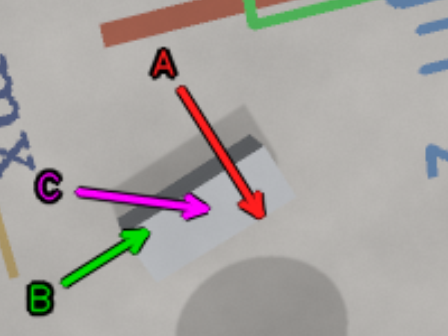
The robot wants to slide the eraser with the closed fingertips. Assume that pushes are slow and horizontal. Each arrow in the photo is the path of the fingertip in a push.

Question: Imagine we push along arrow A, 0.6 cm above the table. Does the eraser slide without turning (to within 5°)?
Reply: No.
